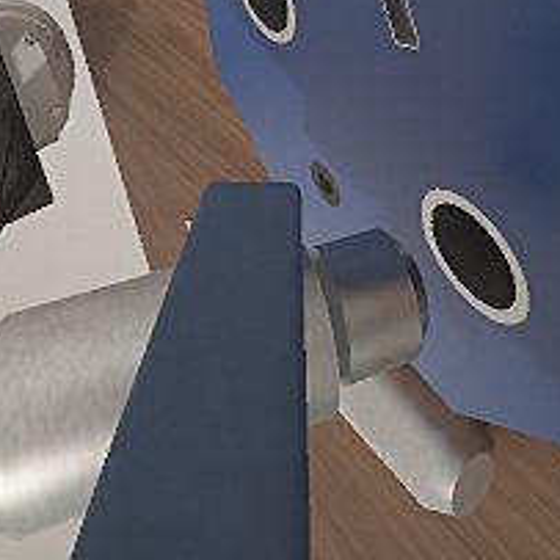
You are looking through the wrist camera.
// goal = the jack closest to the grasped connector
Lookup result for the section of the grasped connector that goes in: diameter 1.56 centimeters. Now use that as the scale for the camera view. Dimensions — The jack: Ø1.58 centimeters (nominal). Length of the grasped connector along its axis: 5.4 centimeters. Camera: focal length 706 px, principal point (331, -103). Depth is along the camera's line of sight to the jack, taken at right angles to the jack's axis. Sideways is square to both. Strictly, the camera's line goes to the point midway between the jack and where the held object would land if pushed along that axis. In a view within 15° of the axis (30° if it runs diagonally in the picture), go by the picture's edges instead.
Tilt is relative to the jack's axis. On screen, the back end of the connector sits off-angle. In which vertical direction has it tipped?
Up

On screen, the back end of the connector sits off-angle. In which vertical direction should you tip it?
Down

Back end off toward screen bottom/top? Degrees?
Toward screen top, 17.5°

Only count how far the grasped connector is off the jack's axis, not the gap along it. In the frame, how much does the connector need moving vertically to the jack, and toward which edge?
2 mm, toward the bottom edge

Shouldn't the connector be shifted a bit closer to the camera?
No

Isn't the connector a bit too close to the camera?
Yes

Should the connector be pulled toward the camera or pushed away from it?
pushed
